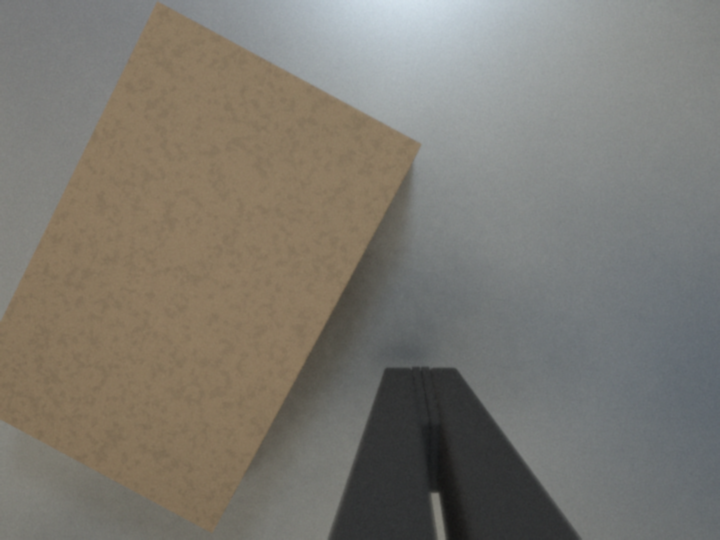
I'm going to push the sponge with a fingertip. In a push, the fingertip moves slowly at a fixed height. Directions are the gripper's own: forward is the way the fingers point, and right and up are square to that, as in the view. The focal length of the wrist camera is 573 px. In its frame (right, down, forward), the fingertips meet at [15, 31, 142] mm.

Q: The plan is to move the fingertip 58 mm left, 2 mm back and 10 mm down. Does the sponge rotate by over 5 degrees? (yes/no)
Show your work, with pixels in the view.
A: The push goes from [420, 396] to [188, 436].
In the view, it goes mostly left.
The center of mass is at [204, 270]. Projected to the push's height, it's at [192, 273].
The push's line passes below the center of mass.
Pushing left, below the center of mass, turns it clockwise.
Answer: yes

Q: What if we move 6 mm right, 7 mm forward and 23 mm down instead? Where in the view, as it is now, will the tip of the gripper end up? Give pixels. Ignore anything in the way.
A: [439, 463]

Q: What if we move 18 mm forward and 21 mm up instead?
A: [417, 292]

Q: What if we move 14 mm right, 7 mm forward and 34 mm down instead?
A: [469, 497]
